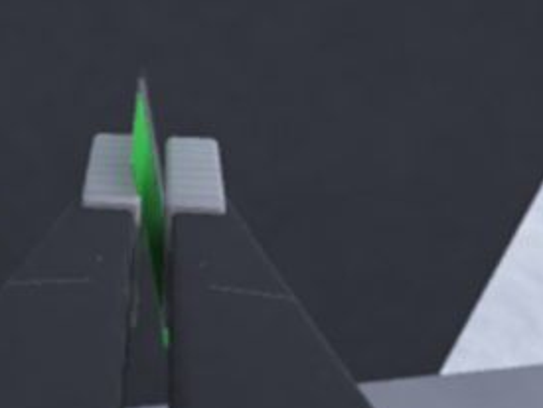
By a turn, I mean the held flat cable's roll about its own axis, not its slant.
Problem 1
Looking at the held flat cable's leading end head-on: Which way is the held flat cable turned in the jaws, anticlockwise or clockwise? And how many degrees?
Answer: 11° clockwise
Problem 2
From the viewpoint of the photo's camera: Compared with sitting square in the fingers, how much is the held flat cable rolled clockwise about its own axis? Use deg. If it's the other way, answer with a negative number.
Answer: -11
